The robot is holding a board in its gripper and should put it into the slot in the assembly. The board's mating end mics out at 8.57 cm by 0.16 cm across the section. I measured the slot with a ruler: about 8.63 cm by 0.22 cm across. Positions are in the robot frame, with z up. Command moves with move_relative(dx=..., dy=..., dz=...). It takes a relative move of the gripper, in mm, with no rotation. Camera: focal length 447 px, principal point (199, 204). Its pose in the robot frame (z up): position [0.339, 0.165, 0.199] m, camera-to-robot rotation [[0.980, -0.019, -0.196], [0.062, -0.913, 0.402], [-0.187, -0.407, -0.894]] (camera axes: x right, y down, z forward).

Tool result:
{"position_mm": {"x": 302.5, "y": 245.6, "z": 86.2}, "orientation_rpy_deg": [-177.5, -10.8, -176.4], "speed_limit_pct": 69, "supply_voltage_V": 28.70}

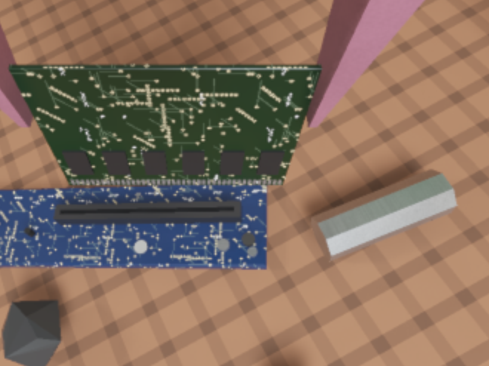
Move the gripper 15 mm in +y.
move_relative(dx=0.0, dy=15.0, dz=0.0)
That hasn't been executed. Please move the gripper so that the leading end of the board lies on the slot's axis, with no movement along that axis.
move_relative(dx=-23.2, dy=1.5, dz=0.0)
